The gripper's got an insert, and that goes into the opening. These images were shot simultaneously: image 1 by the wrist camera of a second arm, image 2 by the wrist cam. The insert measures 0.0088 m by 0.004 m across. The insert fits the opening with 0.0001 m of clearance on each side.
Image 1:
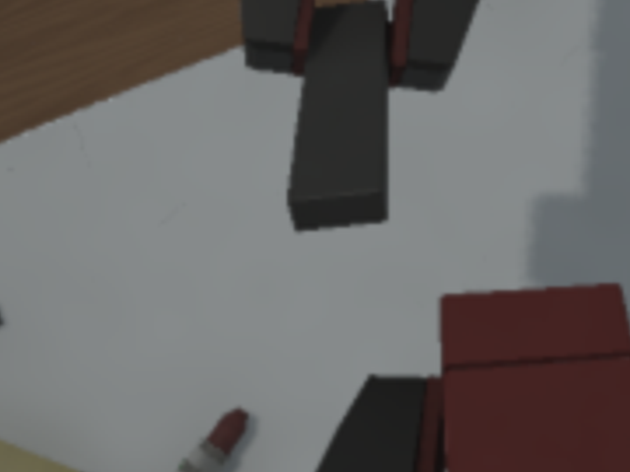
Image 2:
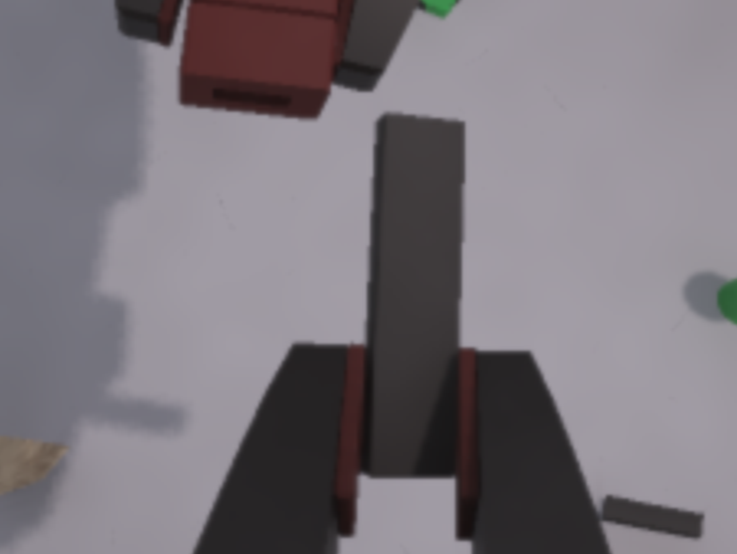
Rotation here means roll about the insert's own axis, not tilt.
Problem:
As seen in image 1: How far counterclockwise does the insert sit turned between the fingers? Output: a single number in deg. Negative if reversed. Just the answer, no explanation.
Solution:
16.3
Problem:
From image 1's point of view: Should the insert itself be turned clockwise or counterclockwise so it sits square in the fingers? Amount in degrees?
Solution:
Clockwise, 16.3 degrees
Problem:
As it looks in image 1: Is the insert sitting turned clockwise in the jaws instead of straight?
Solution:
No
